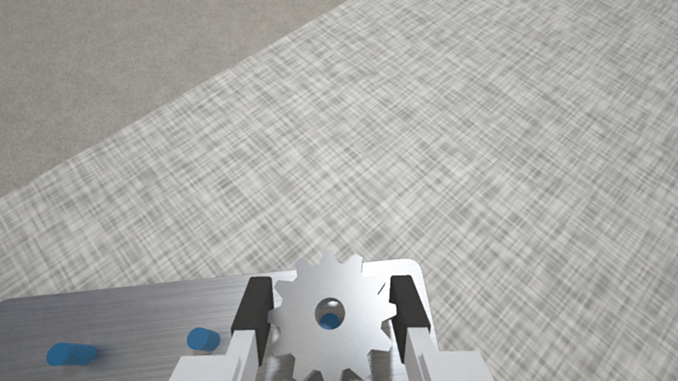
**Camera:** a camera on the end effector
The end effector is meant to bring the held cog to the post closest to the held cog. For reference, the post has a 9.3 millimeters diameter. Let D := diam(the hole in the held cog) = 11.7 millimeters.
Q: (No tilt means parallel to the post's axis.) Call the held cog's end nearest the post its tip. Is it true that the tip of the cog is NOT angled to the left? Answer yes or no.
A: yes
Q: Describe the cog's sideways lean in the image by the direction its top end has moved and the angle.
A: Left, 7°
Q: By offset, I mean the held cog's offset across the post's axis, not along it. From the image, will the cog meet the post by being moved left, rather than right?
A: Yes
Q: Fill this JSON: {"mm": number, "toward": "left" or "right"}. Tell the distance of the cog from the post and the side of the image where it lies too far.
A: {"mm": 1.4, "toward": "right"}
